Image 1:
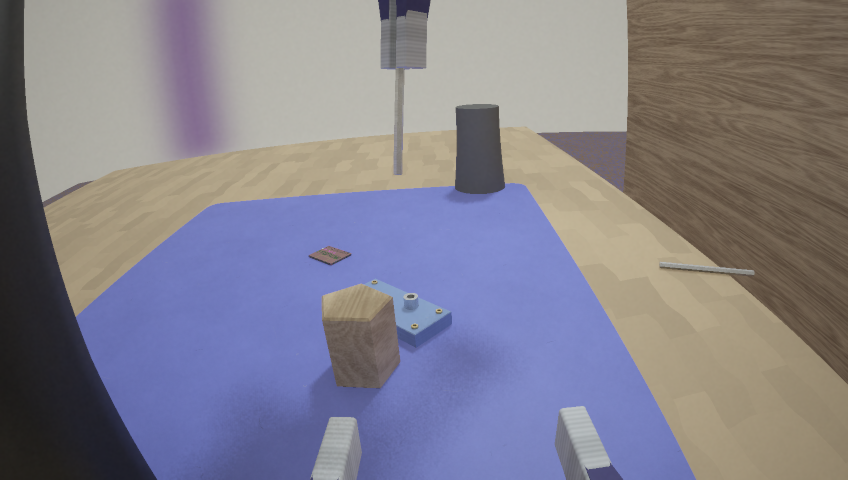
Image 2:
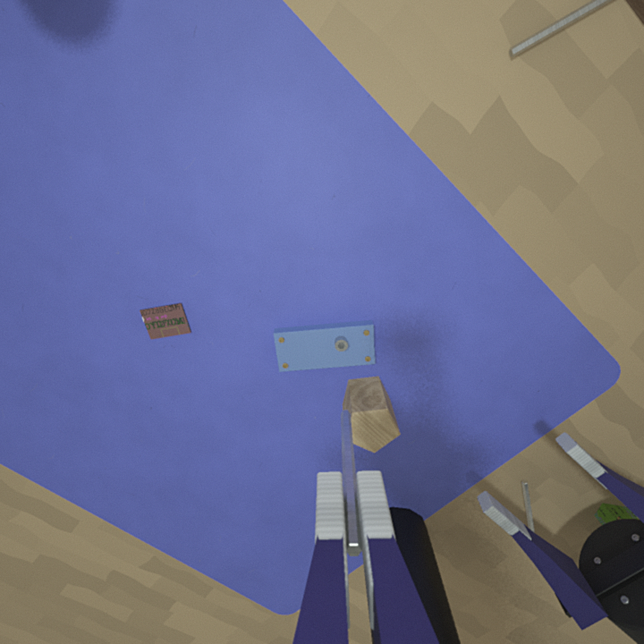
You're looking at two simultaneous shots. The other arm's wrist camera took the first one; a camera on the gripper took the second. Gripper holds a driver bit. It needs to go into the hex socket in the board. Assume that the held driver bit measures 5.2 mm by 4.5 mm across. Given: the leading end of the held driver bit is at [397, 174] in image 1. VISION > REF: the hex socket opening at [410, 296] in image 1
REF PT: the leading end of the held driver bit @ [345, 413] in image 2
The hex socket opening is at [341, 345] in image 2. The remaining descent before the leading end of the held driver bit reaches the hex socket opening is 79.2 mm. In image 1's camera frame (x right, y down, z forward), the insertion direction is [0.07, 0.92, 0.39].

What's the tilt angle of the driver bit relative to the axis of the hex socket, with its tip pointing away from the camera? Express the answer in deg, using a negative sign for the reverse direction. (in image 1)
-7

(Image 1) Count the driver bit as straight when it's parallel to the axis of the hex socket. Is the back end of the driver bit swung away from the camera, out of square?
Yes

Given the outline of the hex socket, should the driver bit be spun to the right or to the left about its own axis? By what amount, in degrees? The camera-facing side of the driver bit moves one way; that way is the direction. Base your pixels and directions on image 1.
Hard to tell from this view: probably between 19° left and 16° right. I'd look again from closer, or from another side.

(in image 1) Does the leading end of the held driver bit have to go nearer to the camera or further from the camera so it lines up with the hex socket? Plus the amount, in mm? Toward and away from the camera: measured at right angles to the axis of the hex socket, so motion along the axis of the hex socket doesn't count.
nearer, 1.3 mm

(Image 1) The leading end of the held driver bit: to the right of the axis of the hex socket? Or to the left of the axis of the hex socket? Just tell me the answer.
left

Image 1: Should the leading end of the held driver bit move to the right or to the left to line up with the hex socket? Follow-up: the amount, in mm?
right, 1.1 mm

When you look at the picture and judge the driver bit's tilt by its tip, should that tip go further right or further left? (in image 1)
The tip should go further right.

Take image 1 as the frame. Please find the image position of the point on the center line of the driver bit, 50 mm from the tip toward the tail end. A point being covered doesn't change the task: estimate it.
[399, 86]

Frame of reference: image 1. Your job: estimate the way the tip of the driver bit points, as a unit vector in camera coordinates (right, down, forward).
[-0.03, 0.96, 0.27]

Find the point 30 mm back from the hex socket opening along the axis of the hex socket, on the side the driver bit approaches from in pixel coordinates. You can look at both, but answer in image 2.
[343, 366]

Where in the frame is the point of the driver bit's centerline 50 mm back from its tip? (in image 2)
[349, 476]

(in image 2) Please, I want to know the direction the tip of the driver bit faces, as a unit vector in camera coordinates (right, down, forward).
[0.04, -0.23, 0.97]

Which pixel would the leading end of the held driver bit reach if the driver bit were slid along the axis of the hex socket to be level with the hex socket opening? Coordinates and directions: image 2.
[339, 345]

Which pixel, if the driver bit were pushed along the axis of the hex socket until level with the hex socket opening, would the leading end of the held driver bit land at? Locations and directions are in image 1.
[408, 295]

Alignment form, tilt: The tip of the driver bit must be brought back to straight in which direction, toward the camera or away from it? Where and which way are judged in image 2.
The tip must be brought back 9° toward the camera.
